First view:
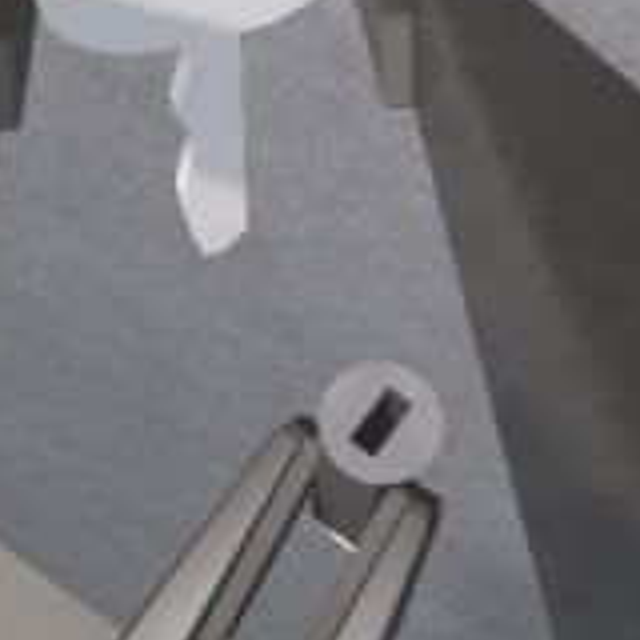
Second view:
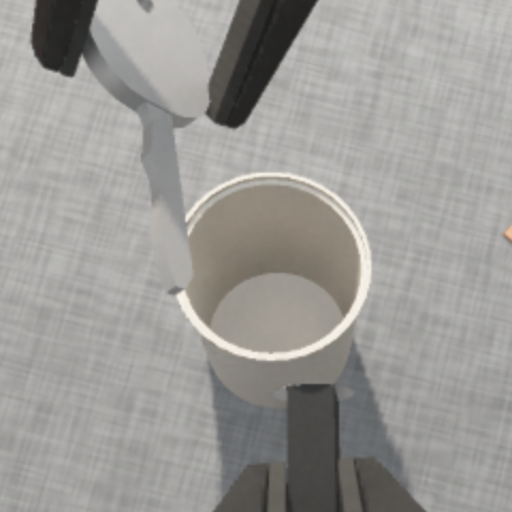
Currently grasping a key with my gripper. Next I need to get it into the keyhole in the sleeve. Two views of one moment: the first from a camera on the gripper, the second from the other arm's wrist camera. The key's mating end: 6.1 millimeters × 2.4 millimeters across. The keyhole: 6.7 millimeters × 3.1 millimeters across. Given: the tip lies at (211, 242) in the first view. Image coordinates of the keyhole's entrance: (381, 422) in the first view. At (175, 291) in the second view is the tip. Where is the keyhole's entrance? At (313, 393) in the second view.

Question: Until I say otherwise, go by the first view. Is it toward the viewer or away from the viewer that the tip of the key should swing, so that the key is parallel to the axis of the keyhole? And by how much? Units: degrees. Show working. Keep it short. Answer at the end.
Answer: If it were straight, the key would be seen about 19° from end-on
It's seen about 32° from end-on
Its rear end leans 32 - 19 = 13° away from the viewer, so its tip points toward the viewer
Answer: away, 13°
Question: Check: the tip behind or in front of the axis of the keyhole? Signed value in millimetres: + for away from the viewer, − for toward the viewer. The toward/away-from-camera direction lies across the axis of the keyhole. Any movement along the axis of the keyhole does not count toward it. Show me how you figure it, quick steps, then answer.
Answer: The first view: tip at (211, 242), keyhole at (381, 422)
The second view: tip at (175, 291), keyhole at (313, 393)
Let g be the gap along the axis, d the offset away from the first view's camera, and s the offset to the right in the first view
s ≈ -17.3 mm
In the first view it looks 11.8 mm out along the axis: 0.25 g + 0.95 d + 0.16 s = 11.8
In the second view it looks 15.6 mm out along the axis: 0.97 g - 0.21 d - 0.11 s = 15.6
Solving: g = 16.5 mm, d = 11.0 mm
Answer: 11.0
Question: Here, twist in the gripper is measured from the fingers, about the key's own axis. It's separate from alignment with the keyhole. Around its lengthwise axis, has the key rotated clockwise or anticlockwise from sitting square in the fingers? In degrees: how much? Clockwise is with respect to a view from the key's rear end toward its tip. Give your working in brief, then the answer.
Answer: Across its tip, its midline runs from (201, 245) to (221, 240)
Square in the fingers, that would run from (201, 243) to (221, 241)
So it's rolled about 13° anticlockwise
Answer: anticlockwise, 13°
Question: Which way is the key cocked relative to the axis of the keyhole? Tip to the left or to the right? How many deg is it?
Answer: right, 2°
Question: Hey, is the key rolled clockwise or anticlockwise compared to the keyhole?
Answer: clockwise
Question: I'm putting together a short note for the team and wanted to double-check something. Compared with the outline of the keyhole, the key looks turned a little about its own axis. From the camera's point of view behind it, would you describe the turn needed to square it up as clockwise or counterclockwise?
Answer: Counterclockwise
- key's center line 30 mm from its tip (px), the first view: (200, 43)
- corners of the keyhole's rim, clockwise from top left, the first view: (388, 385), (414, 404), (373, 459), (347, 440)
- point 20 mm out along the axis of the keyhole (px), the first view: (395, 365)
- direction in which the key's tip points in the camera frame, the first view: [0.01, 0.59, 0.81]
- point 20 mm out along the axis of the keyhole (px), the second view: (311, 263)
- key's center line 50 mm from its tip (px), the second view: (140, 20)
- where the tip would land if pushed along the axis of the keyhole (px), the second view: (175, 398)
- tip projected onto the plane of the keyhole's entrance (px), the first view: (213, 297)
